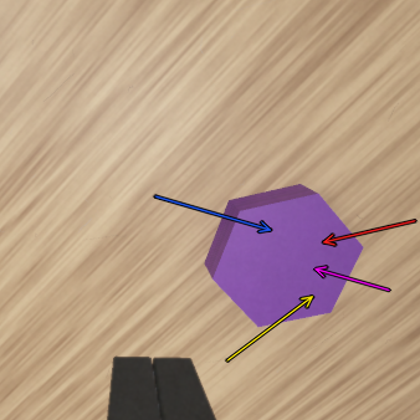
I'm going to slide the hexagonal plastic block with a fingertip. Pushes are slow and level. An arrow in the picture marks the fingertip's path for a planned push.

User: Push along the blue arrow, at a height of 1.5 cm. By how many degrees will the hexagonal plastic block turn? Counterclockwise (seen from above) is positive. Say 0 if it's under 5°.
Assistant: -13
